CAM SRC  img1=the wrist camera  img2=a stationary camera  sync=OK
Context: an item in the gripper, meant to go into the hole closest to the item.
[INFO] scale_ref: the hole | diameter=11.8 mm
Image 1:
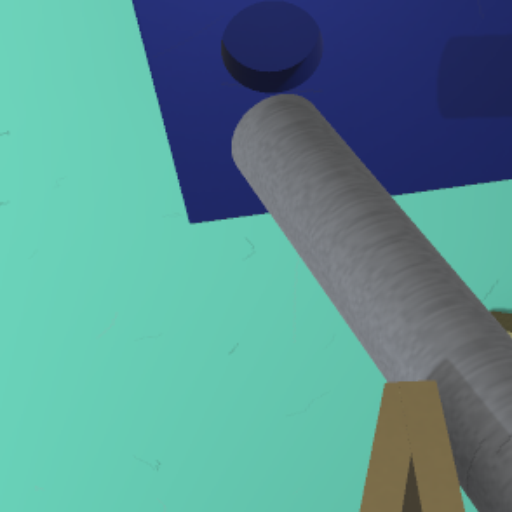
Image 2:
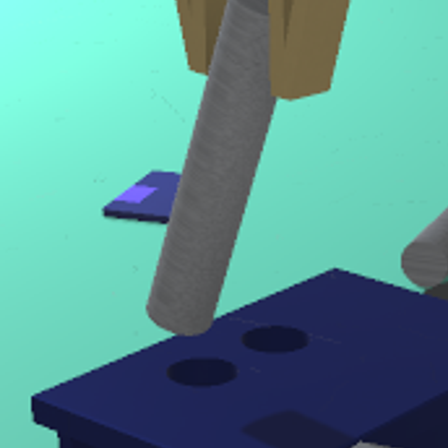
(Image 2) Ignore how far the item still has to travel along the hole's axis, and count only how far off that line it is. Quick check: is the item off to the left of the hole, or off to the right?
It's off to the left.
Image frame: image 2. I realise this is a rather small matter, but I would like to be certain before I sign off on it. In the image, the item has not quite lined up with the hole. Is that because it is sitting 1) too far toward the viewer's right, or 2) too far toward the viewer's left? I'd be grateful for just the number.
2
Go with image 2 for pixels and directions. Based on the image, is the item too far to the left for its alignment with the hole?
Yes
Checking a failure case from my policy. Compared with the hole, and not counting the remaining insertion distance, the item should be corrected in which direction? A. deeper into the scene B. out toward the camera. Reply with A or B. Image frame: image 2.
A
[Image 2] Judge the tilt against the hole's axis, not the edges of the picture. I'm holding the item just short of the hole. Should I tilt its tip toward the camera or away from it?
Toward the camera.
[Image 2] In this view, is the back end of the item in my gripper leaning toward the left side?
No
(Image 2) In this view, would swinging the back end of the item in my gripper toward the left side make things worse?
No
